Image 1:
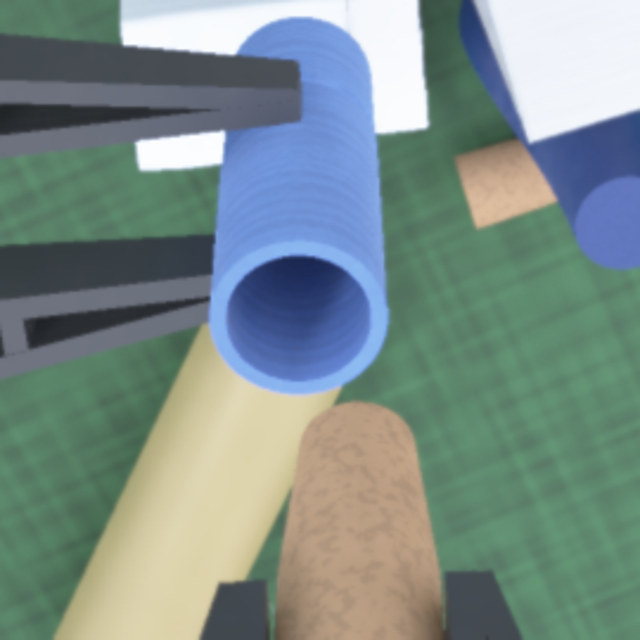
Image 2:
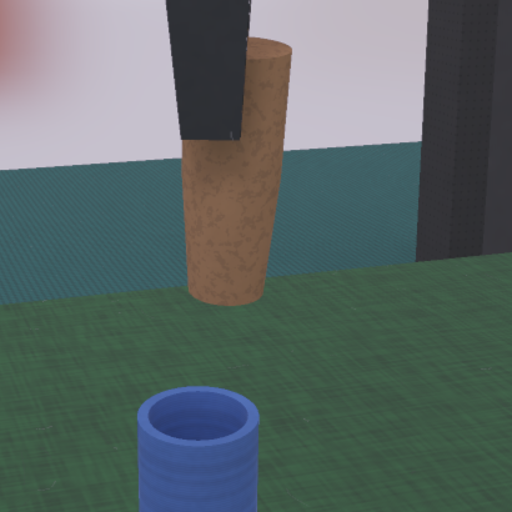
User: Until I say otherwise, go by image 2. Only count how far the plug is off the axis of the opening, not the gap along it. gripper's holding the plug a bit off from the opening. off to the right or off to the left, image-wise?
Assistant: to the right
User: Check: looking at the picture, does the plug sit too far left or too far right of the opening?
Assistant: Too far right
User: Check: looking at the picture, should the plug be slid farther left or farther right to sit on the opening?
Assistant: Farther left
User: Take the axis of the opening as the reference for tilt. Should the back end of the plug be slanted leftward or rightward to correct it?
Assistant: It should be slanted leftward.
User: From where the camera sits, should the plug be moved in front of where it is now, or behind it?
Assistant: in front
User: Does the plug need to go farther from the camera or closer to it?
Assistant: Closer to the camera, by 4.2 mm.
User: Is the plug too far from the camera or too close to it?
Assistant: Too far from the camera, by 4.2 mm.
